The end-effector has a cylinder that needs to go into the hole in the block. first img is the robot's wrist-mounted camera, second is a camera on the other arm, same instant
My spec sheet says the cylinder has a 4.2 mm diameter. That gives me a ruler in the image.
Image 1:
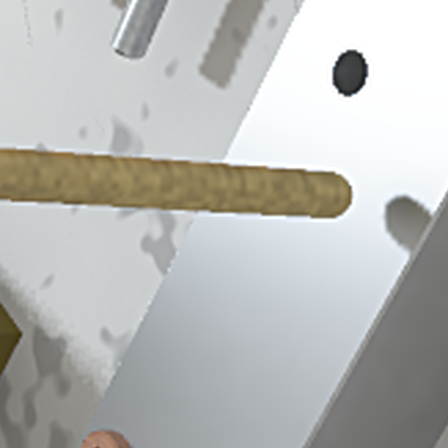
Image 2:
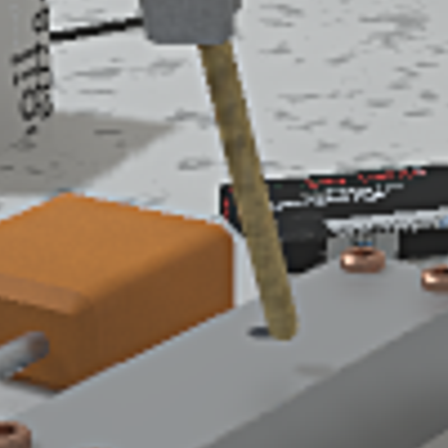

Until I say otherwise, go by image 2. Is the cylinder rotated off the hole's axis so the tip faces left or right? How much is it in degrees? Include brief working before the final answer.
Tip at (286, 339)
30 mm back along its center line: (233, 121)
If it were straight, that would be at (289, 114)
The difference has a component of 55.9 px left
At about 8.01 px/mm, that's 55.9 / 8.01 = 7.0 mm
Its back end leans asin(7.0 / 30) = 13° that way, so its tip points right
Answer: right, 13 deg
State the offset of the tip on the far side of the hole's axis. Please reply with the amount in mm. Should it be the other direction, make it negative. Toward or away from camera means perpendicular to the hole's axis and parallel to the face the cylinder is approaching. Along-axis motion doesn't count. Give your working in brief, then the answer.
Image 2: tip at (286, 339), hole at (264, 332)
Image 1: tip at (348, 196), hole at (349, 72)
Let g be the gap along the axis, d the offset away from image 2's camera, and s the offset to the right in image 2
s ≈ 3.1 mm
In image 2 it looks -0.9 mm out along the axis: 0.93 g + 0.36 d = -0.9
In image 1 it looks 10.8 mm across the axis (down is positive): -0.98 d - 0.2 s = 10.8
Solving: g = 3.5 mm, d = -11.7 mm
Answer: -11.7
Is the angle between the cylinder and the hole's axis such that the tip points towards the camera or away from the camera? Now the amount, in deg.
away, 1 deg
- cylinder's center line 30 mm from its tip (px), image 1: (45, 176)
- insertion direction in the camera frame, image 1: [0.75, 0.13, 0.64]
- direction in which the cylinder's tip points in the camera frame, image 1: [0.89, 0.10, 0.45]
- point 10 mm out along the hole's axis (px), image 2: (264, 263)
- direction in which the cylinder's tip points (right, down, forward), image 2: [0.23, 0.85, 0.47]
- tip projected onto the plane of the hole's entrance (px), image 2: (286, 364)
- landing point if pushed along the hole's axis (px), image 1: (373, 198)
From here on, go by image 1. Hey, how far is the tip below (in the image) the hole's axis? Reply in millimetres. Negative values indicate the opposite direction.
11.1
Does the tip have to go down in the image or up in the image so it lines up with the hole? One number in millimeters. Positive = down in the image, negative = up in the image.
-11.1
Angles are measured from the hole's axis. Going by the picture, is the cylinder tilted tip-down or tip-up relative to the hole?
tip-up
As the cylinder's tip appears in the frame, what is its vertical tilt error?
Tip tilted up
